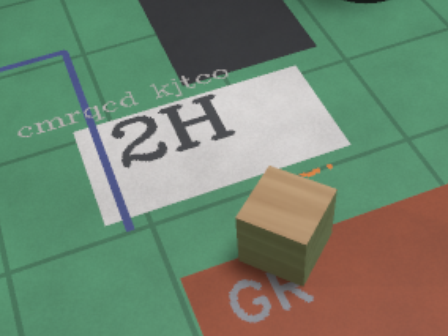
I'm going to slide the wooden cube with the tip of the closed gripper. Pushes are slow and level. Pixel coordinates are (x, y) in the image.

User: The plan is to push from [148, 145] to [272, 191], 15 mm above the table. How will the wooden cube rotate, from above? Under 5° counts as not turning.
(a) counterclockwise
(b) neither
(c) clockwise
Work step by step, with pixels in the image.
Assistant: In the image, it goes mostly right.
The center of mass is at [286, 226]. Projected to the push's height, it's at [286, 216].
The push's line passes above the center of mass.
Pushing right, above the center of mass, turns it clockwise.
Answer: c
